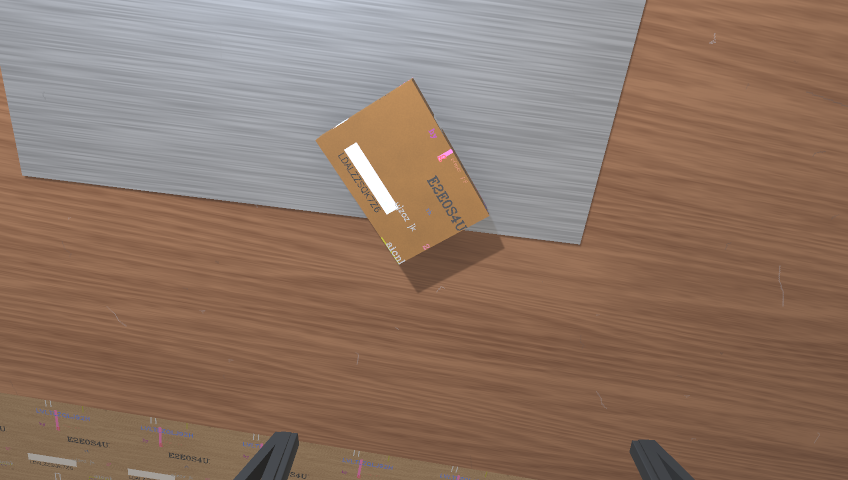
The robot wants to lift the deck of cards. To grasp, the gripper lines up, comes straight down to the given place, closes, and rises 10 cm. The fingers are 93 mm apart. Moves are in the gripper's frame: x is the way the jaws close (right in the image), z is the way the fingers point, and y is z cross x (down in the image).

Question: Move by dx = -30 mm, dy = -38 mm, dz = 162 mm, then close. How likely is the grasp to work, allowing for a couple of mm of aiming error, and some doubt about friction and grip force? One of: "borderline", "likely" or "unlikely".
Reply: likely
